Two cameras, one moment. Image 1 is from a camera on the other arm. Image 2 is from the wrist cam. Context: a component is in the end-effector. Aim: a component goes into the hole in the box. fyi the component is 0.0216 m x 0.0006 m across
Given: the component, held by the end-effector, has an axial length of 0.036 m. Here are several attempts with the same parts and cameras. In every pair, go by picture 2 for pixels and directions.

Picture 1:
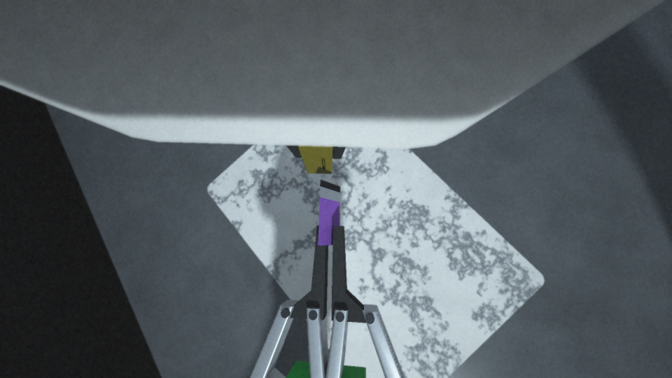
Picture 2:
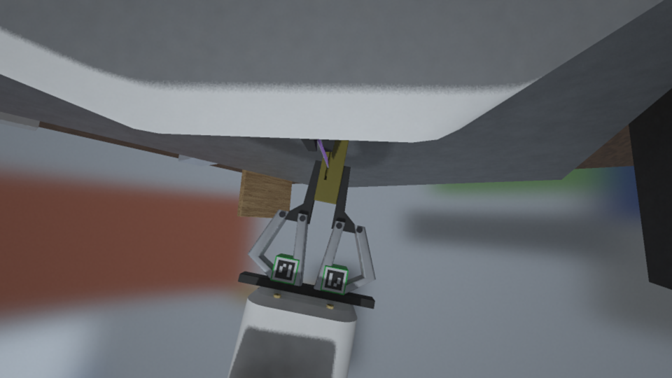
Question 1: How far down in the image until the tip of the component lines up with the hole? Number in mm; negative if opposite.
5.2
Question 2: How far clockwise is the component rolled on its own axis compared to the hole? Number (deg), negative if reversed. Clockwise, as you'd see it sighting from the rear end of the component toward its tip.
-33
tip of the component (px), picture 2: (322, 154)
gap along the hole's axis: 10.5 mm

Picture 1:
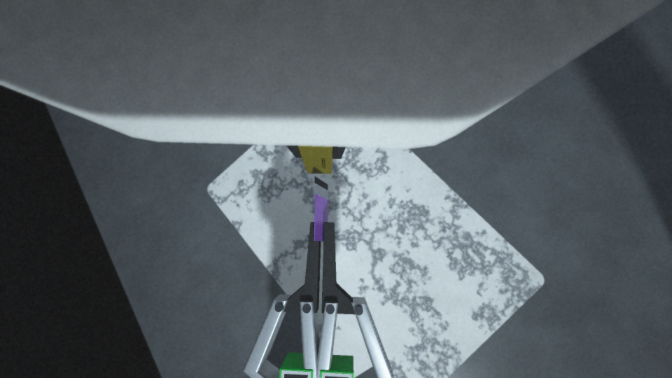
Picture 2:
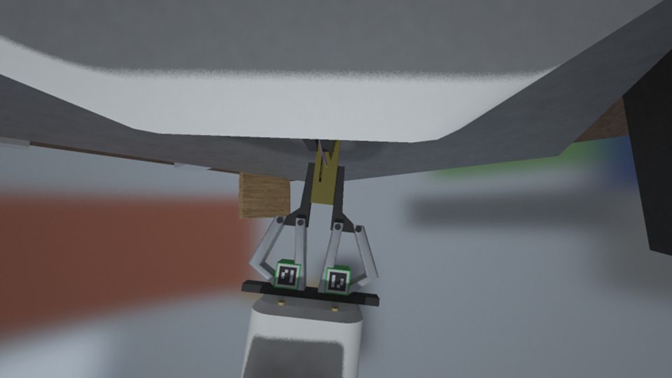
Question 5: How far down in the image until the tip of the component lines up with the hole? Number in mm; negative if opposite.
7.9
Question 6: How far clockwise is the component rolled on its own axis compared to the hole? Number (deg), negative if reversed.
-19
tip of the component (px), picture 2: (324, 153)
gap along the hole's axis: 8.2 mm

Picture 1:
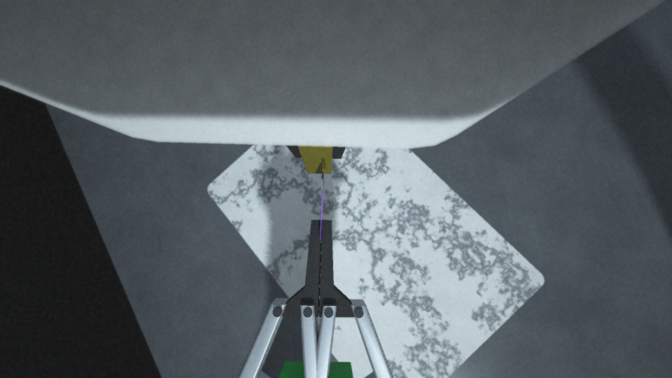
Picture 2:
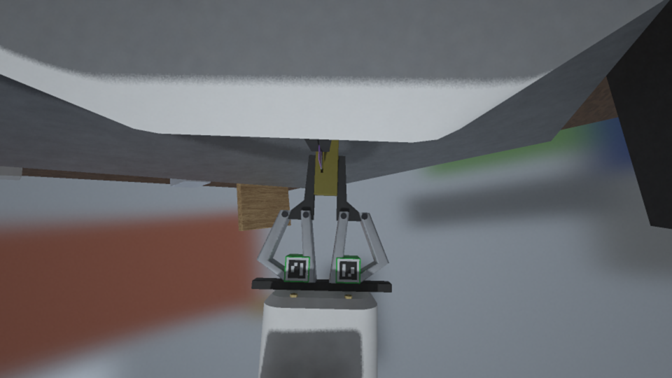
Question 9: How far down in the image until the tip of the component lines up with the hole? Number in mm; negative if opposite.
0.0
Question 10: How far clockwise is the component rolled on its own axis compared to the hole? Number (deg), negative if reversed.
0
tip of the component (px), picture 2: (322, 154)
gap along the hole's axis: 7.7 mm

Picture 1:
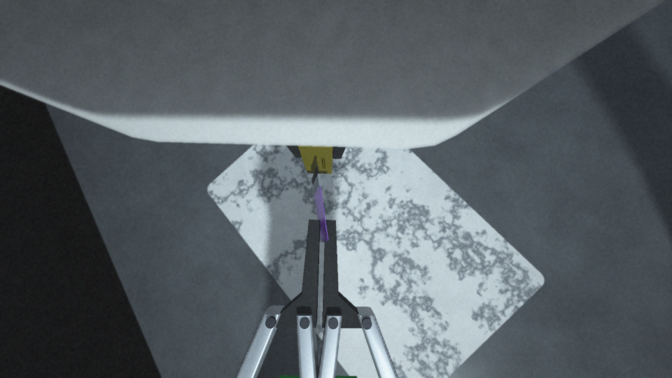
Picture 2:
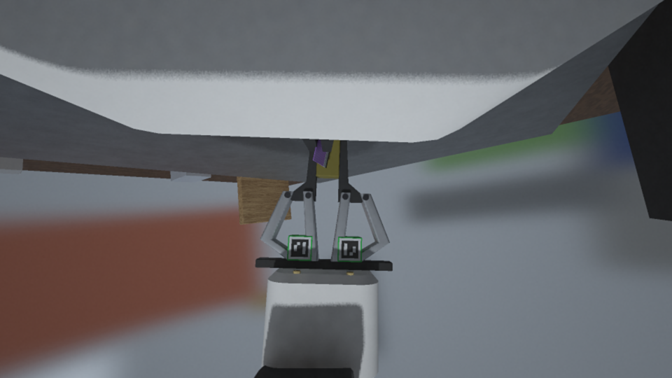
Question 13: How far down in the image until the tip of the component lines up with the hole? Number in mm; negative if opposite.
-12.6
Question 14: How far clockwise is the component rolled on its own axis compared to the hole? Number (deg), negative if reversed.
11
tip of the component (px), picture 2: (329, 153)
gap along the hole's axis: 8.9 mm

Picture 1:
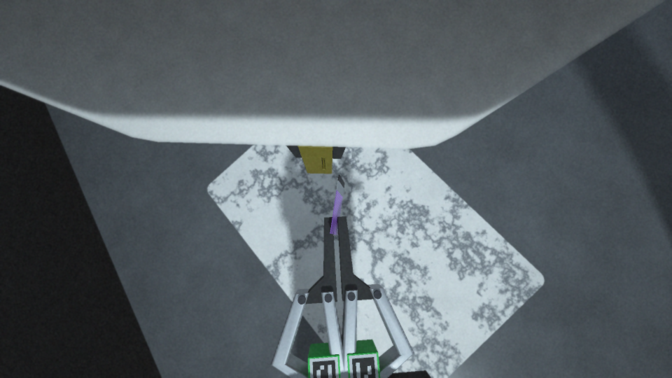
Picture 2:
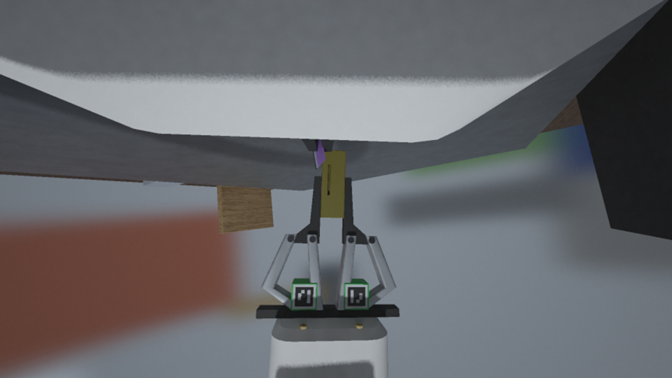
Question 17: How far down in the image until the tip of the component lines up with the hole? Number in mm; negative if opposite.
17.1
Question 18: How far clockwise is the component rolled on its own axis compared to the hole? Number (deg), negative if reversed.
-12
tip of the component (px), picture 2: (313, 154)
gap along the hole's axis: 4.6 mm
